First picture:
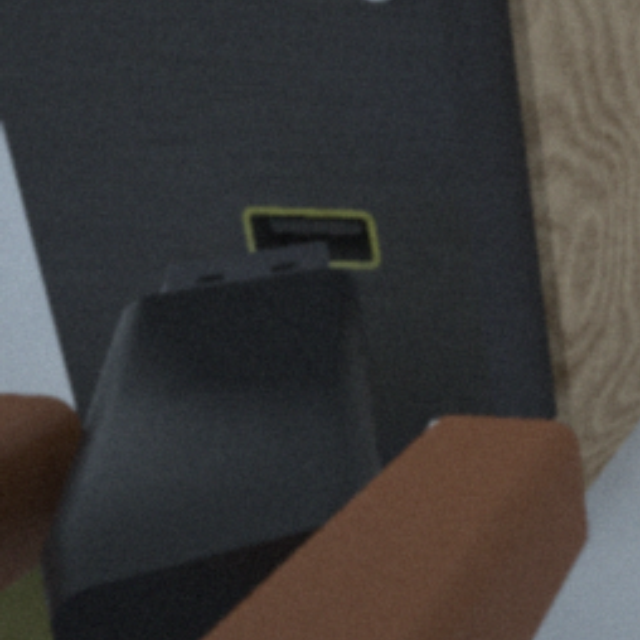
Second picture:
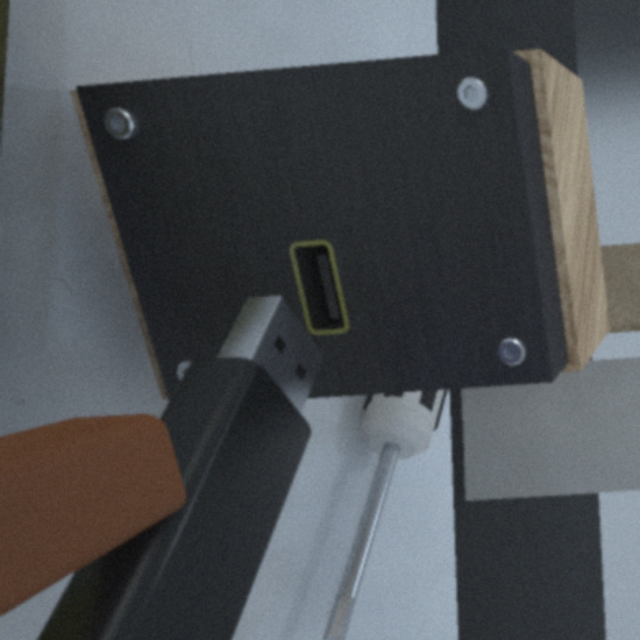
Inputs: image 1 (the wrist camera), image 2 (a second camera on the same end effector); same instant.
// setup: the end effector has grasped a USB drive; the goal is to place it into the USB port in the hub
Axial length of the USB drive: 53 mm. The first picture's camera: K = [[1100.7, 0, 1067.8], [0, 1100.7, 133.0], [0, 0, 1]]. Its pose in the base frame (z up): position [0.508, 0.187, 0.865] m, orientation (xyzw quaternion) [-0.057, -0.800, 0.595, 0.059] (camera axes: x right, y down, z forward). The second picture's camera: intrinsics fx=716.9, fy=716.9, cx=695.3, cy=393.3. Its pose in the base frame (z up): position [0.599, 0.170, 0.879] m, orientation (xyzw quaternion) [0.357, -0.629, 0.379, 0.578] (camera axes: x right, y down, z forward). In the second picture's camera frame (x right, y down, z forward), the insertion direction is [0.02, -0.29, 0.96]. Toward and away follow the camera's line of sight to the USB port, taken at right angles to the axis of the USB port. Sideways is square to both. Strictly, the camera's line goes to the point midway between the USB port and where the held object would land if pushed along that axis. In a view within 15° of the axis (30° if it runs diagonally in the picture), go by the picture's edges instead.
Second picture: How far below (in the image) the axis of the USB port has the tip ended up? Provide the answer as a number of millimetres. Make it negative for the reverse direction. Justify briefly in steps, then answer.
Tip at (288, 327), USB port at (319, 288)
Gap along the axis ≈ 12.9 mm
Pushed straight in, it lands at (336, 311)
Its miss has a component of 26.9 px toward the bottom of the picture
Scale that way ≈ 6.89 px/mm
Offset = 26.9 / 6.89 = 3.9 mm
Final answer: 3.9

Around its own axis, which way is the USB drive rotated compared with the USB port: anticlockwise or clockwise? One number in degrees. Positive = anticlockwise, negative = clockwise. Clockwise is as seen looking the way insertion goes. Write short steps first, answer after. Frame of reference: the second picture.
Across its tip, its midline runs from (271, 328) to (304, 326)
Matched to the USB port, that would run from (272, 329) to (304, 326)
So it's rolled about 1° clockwise
Final answer: -1

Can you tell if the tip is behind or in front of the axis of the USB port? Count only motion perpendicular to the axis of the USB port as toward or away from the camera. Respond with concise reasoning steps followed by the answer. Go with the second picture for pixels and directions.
The second picture: tip at (288, 327), USB port at (319, 288)
The first picture: tip at (253, 273), USB port at (312, 238)
Let g be the gap along the axis, d the offset away from the second picture's camera, and s the offset downward in the second picture
s ≈ 3.9 mm
In the second picture it looks 5.5 mm out along the axis: 0.5 g + 0.87 d - 0.03 s = 5.5
In the first picture it looks 0.3 mm across the axis (down is positive): 0.95 d + 0.3 s = 0.3
Solving: g = 12.8 mm, d = -0.9 mm
Final answer: In front

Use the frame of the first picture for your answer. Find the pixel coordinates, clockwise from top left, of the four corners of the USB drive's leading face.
(168, 263), (326, 240), (333, 282), (177, 308)

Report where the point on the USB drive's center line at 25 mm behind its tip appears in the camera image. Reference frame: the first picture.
(242, 389)

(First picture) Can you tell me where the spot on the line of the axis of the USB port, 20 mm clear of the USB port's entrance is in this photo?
(158, 322)

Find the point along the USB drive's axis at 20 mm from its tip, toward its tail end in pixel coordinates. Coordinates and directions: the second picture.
(231, 450)

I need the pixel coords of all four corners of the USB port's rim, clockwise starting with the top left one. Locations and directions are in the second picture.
(293, 246), (327, 244), (346, 328), (312, 331)

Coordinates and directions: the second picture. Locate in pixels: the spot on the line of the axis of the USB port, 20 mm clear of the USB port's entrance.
(235, 311)

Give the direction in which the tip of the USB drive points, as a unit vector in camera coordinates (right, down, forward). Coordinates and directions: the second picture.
[-0.02, -0.78, 0.62]

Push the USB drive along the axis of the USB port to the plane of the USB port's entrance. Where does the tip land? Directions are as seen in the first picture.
(343, 223)
